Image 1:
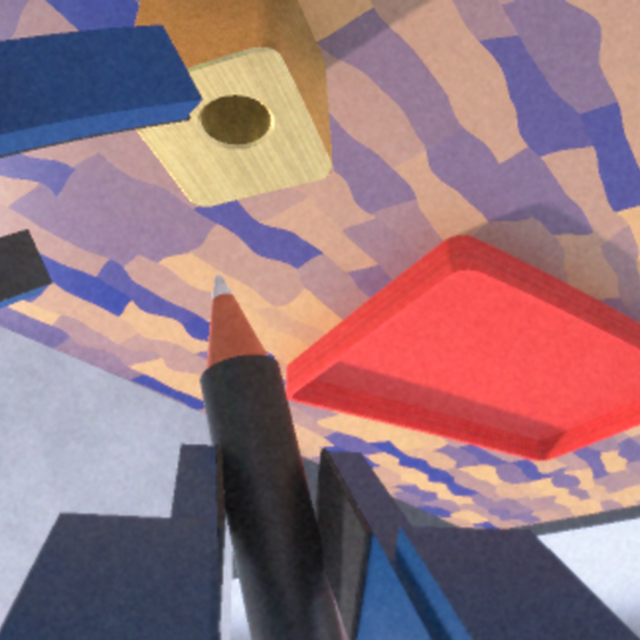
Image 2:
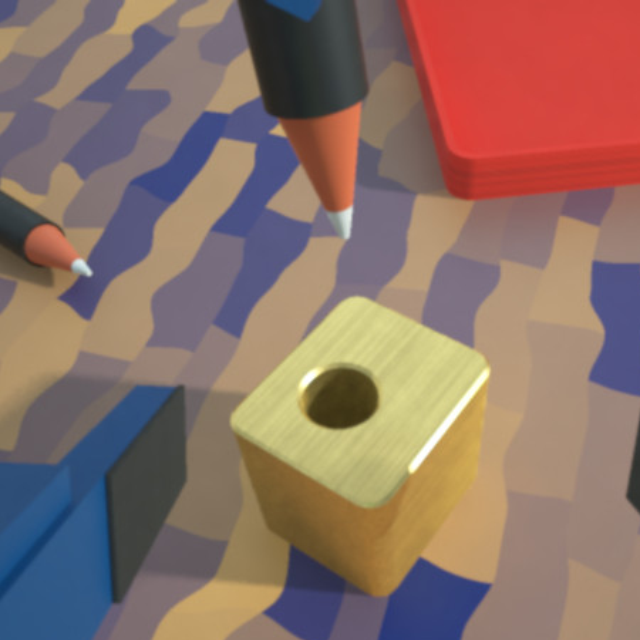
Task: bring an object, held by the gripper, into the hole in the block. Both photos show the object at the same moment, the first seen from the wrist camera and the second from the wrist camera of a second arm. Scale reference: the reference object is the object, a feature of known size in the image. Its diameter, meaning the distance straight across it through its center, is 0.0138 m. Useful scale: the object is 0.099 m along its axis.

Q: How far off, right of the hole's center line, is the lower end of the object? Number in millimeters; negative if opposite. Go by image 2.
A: 4
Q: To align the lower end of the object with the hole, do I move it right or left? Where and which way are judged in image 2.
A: left
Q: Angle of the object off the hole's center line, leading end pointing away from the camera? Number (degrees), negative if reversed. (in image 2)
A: -11.6
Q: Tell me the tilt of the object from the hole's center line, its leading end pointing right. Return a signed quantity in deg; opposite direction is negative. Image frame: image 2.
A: 5.0
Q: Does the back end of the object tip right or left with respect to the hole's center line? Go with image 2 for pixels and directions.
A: left
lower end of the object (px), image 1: [218, 277]
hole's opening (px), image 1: [235, 123]
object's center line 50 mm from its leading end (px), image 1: [276, 544]
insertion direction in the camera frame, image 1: [0.02, -0.95, 0.31]
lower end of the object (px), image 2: [344, 236]
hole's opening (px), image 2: [339, 395]
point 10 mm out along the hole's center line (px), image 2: [335, 360]
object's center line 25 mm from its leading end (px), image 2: [308, 58]
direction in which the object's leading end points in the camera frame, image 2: [0.13, 0.72, 0.68]
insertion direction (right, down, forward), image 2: [0.02, 0.58, 0.81]
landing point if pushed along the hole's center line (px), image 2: [360, 394]
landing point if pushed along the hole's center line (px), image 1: [226, 133]
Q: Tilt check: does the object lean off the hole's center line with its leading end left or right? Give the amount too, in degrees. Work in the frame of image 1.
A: left, 12.6°
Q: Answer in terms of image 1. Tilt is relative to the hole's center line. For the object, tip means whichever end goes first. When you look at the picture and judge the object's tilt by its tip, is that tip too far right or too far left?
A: The tip is too far left.
